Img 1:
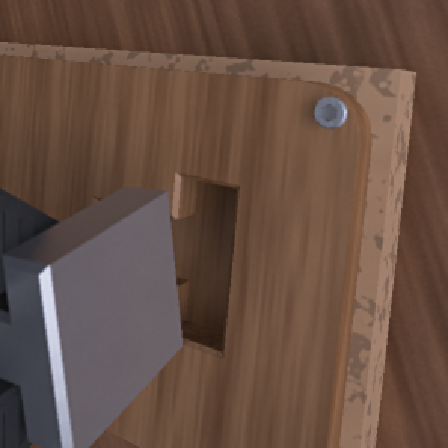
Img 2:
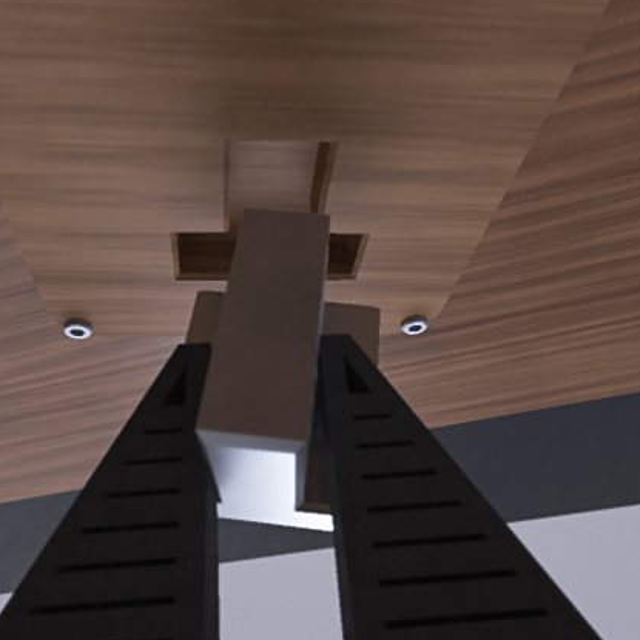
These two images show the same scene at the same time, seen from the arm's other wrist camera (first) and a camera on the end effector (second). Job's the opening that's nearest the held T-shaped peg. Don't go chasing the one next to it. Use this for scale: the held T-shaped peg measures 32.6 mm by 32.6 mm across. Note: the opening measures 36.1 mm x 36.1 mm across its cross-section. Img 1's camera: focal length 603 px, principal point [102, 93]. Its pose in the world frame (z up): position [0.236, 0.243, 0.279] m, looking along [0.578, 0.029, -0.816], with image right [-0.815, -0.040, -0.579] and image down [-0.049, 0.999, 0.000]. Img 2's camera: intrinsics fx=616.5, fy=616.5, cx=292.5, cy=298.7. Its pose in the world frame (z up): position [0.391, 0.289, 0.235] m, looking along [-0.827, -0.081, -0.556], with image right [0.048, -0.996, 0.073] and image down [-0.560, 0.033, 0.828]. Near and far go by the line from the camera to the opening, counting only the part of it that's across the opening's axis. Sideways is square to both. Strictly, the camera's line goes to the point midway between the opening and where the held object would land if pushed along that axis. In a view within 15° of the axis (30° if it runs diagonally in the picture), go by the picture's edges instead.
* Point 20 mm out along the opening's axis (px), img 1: [104, 271]
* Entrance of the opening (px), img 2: [273, 220]

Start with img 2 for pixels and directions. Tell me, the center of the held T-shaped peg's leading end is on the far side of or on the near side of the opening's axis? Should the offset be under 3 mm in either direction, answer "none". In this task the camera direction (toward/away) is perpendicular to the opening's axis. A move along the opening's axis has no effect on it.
none

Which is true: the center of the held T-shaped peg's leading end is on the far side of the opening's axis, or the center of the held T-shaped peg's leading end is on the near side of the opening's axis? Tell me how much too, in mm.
Near side, 2.4 mm
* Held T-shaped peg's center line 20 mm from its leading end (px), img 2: [273, 377]
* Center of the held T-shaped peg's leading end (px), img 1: [111, 254]
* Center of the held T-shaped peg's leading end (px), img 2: [288, 272]
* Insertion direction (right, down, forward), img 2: [-0.07, -0.83, 0.56]
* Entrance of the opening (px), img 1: [154, 251]
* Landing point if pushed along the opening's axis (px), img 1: [145, 241]

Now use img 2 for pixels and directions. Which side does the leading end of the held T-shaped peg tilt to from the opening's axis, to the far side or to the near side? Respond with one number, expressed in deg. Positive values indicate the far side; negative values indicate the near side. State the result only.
+1

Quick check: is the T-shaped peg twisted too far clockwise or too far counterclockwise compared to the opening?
counterclockwise

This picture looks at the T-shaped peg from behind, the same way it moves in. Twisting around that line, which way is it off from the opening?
Counterclockwise.
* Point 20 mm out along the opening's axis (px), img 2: [280, 310]
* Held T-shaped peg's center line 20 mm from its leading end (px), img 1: [51, 296]
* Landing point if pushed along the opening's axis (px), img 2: [283, 210]

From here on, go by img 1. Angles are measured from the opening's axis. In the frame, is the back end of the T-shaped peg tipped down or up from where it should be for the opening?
down

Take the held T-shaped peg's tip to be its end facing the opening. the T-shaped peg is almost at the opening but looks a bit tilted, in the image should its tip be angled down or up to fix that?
its tip should be angled down.
